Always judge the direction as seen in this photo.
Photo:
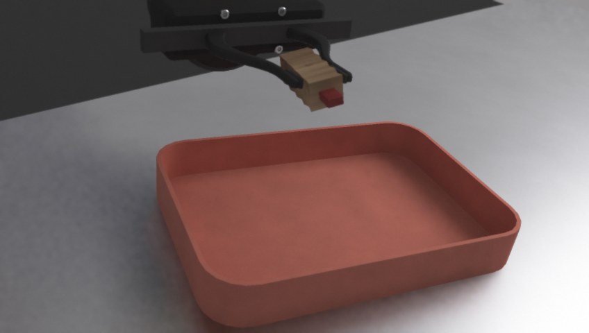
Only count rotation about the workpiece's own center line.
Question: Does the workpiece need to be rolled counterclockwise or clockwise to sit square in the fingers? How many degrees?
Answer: Clockwise, 12 degrees
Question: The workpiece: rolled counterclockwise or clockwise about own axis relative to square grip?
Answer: Counterclockwise
